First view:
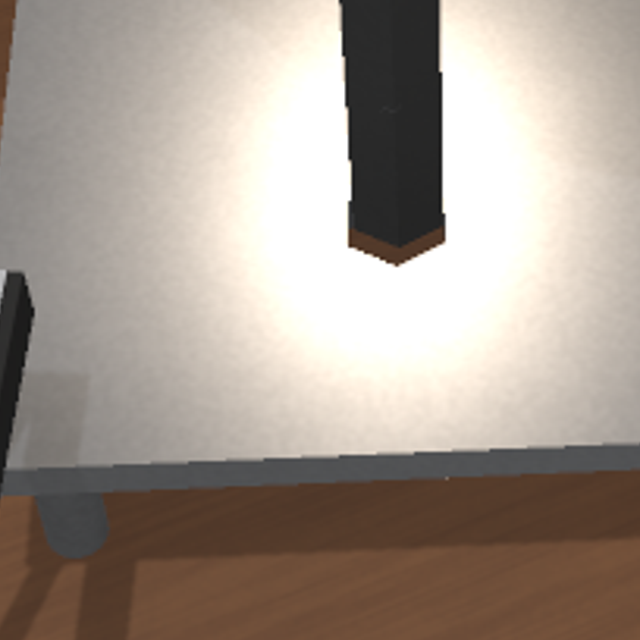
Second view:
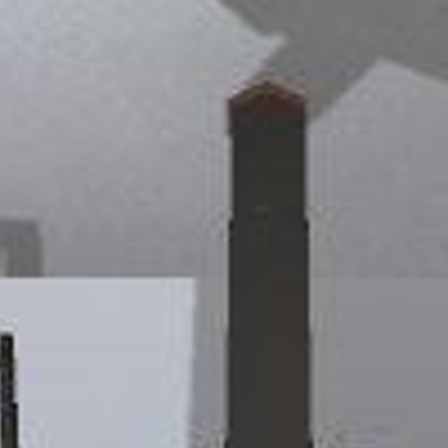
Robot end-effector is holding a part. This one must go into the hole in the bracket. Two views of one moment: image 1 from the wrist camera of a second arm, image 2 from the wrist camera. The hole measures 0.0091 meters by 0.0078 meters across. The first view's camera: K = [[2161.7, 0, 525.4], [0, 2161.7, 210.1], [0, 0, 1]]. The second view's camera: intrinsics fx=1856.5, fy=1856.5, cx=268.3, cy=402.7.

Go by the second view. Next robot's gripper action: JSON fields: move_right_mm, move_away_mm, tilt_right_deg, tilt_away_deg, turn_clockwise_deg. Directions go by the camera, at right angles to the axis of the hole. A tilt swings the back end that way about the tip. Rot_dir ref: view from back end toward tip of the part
{"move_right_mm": -0.2, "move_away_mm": 0.3, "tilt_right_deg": 0, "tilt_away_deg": 0, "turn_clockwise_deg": 0}
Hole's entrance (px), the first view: x=395, y=222
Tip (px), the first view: x=397, y=210
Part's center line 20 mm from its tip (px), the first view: x=391, y=35
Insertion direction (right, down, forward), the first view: [-0.02, 0.63, 0.77]
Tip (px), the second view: x=268, y=122
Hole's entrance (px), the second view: x=267, y=117
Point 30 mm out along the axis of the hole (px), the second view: x=266, y=343
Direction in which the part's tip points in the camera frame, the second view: [0.00, -0.75, 0.66]
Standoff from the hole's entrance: 1.1 mm
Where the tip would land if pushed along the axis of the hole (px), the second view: x=268, y=115
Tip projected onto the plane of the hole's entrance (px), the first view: x=397, y=219
